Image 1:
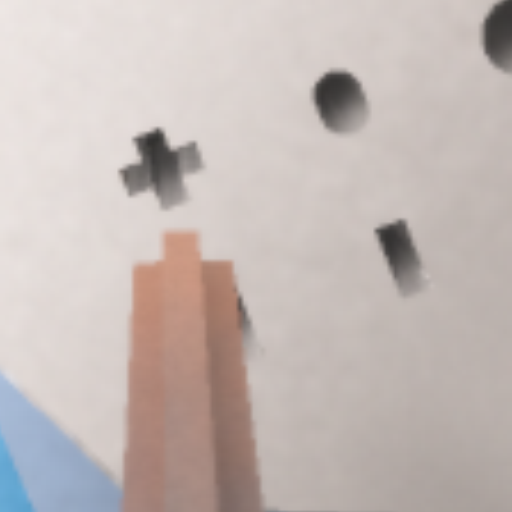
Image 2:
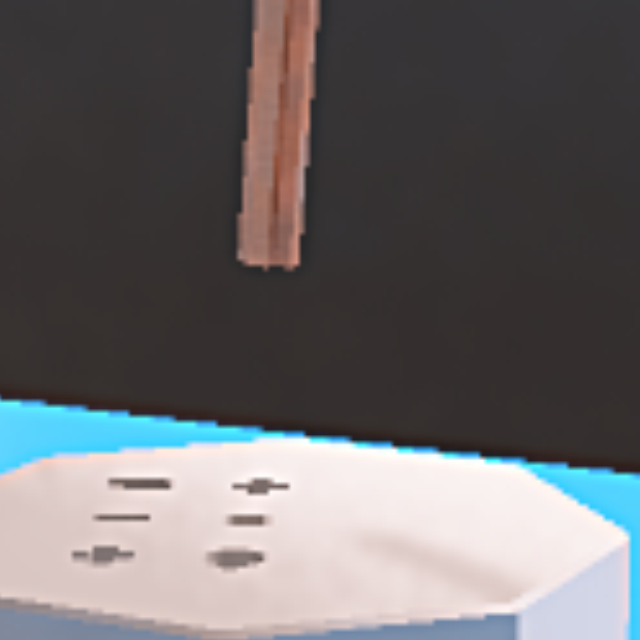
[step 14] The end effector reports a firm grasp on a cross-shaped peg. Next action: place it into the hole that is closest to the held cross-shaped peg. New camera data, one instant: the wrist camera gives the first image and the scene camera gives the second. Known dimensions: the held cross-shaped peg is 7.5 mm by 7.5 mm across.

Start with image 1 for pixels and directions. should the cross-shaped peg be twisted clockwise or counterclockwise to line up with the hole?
counterclockwise
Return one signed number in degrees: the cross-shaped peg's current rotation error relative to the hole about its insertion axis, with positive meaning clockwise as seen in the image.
17.5
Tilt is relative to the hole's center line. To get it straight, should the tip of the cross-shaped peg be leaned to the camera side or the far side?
Lean it 3.7° to the camera side.
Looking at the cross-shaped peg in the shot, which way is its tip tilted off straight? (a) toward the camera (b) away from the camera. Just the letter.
b
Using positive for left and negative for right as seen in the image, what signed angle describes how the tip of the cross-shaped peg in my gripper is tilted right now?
-3.8°
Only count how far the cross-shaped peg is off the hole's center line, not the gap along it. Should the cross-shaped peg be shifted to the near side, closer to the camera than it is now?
No
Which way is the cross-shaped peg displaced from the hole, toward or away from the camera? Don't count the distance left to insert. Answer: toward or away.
toward
